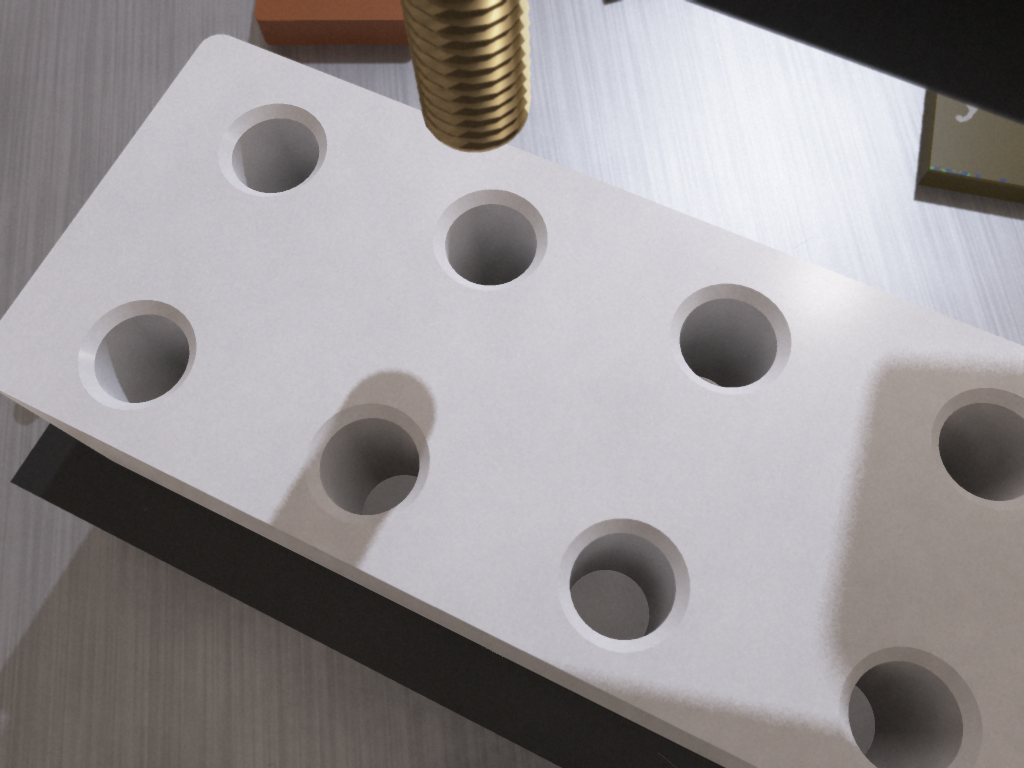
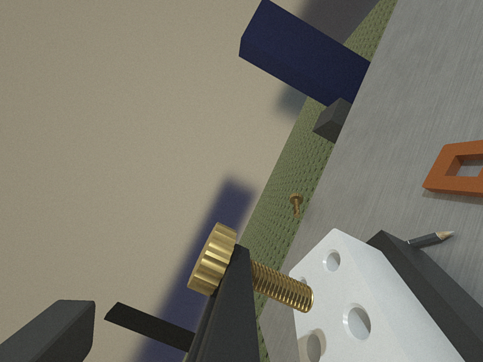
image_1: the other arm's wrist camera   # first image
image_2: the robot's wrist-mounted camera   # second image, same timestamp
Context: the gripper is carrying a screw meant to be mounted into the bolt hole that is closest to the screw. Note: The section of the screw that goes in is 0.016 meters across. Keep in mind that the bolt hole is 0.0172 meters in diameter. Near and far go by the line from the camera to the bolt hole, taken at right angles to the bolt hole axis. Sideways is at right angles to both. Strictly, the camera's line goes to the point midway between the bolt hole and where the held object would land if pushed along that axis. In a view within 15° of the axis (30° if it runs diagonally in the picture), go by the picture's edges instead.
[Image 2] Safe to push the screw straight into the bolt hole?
Yes. It's lined up and straight, so push it straight in.
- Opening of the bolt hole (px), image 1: [490, 238]
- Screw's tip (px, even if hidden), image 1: [476, 109]
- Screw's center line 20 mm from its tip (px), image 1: [465, 9]
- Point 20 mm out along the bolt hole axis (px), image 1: [483, 178]
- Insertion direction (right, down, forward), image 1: [0.03, 0.35, 0.94]
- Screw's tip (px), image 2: [306, 298]
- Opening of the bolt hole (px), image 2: [355, 321]
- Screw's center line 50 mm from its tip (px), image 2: [236, 266]
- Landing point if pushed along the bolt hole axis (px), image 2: [355, 321]
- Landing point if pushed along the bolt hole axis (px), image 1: [490, 238]
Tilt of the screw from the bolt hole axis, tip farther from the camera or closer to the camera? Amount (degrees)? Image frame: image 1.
Closer, 0.2°
